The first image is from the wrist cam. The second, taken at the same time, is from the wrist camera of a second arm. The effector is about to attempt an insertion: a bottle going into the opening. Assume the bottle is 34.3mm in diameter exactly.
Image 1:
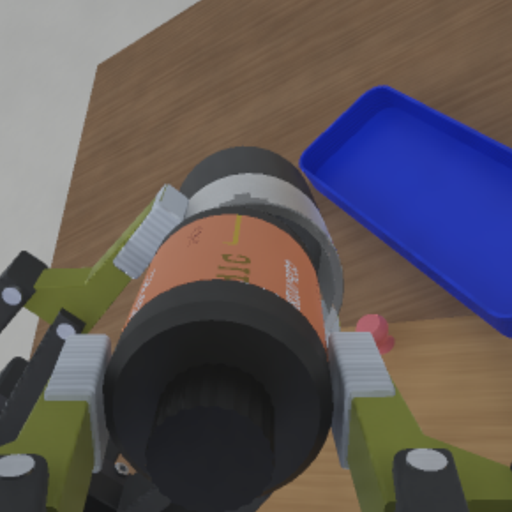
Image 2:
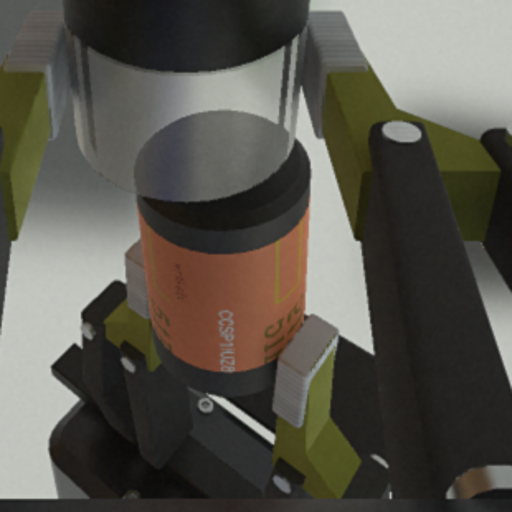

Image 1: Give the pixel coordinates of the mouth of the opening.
(253, 292)

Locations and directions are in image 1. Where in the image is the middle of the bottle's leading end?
(233, 285)

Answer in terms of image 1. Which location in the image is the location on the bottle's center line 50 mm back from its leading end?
(216, 408)

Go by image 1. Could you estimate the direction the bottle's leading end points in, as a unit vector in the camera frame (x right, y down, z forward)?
[0.05, -0.46, 0.89]

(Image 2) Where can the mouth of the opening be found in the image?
(186, 122)

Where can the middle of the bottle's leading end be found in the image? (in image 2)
(221, 157)

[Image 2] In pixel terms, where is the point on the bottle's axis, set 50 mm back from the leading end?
(227, 326)

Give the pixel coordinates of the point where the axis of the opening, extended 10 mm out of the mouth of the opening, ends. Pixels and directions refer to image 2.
(186, 162)

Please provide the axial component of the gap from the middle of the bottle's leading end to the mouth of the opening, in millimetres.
9.9 mm

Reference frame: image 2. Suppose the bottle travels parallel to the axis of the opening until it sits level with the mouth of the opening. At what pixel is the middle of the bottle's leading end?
(222, 117)

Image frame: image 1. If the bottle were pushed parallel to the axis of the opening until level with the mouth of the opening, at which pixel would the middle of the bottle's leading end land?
(232, 269)

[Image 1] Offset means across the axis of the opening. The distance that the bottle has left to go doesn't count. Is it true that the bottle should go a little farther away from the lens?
Yes

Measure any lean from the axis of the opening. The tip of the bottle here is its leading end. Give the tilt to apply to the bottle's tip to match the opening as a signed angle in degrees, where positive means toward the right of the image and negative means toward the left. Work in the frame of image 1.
-4.0°

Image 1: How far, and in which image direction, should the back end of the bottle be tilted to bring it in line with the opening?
4.0° to the right
